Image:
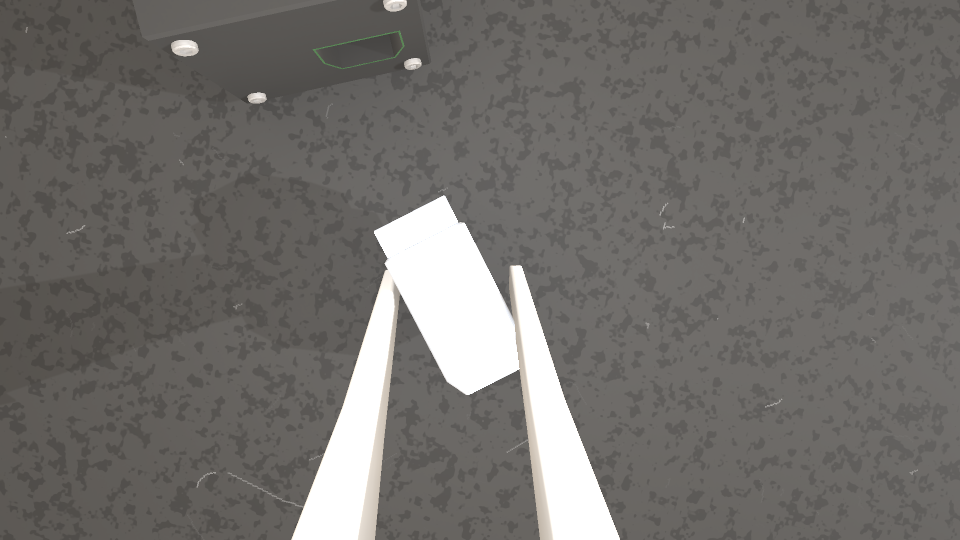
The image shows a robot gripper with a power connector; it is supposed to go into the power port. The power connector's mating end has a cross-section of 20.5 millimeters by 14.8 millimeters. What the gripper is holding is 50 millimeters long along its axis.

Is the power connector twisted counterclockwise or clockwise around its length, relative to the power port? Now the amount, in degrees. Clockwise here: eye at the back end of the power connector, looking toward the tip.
0.0 degrees
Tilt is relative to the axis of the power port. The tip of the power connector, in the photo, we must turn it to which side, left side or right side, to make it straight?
right
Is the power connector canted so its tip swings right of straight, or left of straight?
Left
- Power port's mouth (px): (362, 52)
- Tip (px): (411, 214)
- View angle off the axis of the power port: 68.4 degrees
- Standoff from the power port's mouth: 44.4 mm
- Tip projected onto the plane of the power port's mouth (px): (373, 50)
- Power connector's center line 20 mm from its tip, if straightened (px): (428, 285)
